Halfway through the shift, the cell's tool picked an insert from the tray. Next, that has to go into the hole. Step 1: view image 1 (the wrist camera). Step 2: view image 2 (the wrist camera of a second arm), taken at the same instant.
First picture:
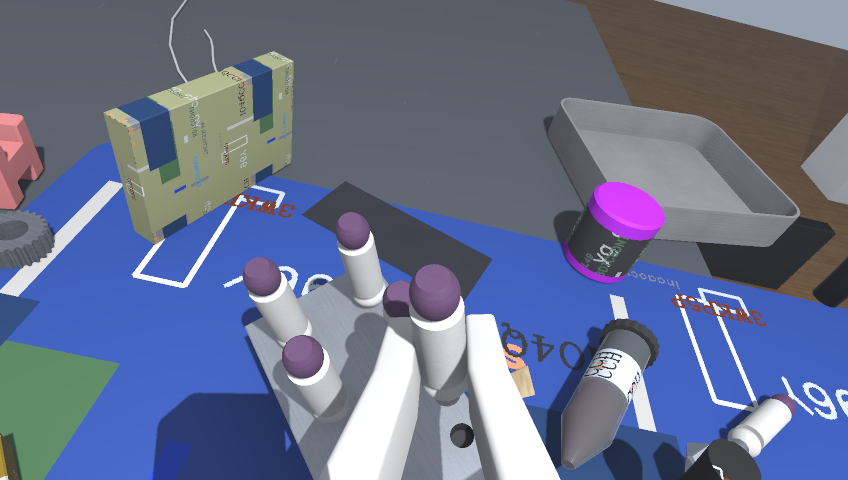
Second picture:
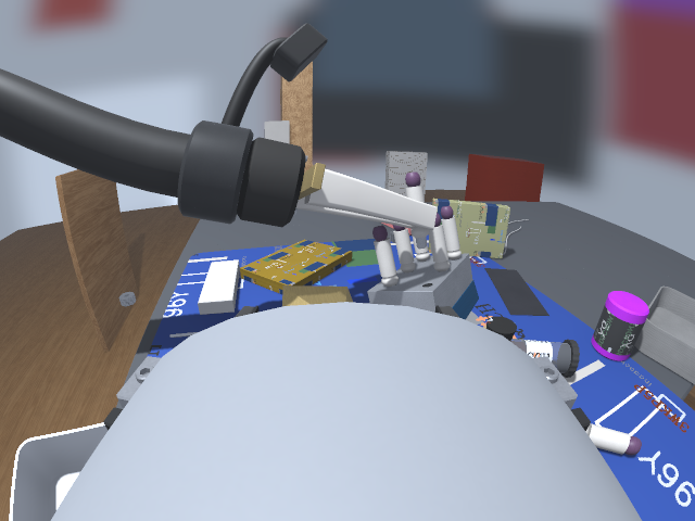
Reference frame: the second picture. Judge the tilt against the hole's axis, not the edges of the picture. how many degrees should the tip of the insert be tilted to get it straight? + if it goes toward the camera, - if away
-5°
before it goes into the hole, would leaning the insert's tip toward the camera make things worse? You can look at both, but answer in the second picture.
yes
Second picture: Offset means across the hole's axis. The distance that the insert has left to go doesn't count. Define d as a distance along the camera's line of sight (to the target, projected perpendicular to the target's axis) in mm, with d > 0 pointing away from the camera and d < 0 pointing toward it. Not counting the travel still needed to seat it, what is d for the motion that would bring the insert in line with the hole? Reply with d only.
-6.6
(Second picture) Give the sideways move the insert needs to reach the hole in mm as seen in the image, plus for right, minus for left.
-0.9 mm
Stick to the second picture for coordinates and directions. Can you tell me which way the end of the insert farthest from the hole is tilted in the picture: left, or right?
Right
